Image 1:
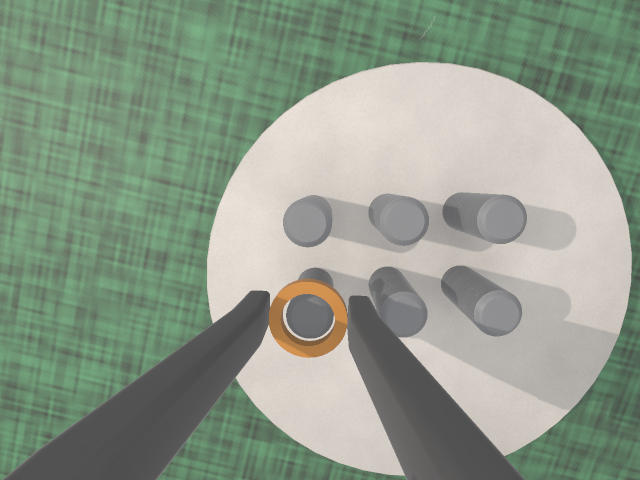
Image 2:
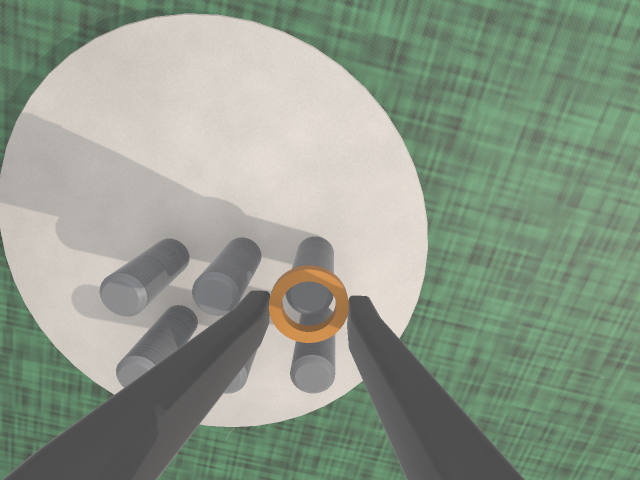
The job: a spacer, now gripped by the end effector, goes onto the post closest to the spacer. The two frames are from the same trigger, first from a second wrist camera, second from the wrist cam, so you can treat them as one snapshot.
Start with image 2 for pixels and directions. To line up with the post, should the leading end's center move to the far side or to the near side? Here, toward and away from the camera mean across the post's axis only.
Near side
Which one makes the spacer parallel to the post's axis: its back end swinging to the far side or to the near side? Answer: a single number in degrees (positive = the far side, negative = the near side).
+1.4
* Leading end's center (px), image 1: (309,315)
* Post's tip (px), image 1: (309,317)
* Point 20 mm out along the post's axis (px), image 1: (305,341)
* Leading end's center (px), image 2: (309,301)
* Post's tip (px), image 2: (309,295)
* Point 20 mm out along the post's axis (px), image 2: (304,325)
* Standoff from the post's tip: 2 mm
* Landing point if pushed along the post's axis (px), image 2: (309,299)
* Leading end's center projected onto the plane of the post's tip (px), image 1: (309,314)
